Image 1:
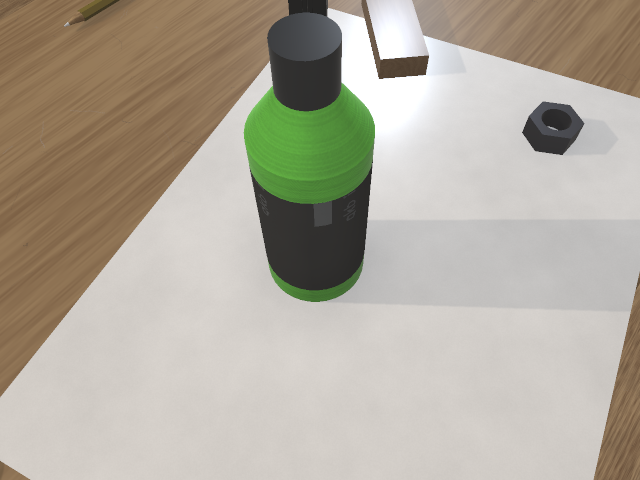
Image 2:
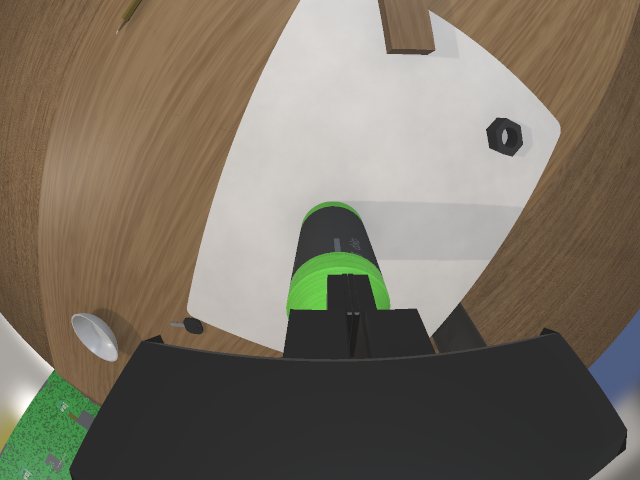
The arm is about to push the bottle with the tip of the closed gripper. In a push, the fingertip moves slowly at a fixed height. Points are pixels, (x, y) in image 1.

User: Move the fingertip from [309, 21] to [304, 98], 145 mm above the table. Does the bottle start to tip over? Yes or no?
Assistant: Yes
